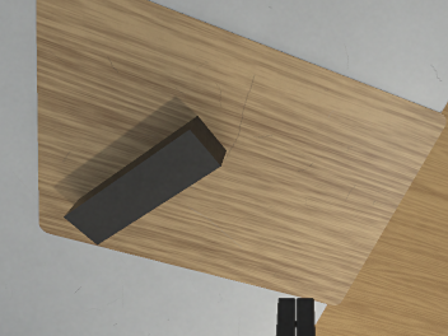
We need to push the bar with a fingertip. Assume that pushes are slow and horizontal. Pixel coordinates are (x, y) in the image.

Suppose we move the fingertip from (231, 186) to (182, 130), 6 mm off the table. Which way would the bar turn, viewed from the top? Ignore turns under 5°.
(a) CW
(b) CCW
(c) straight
b
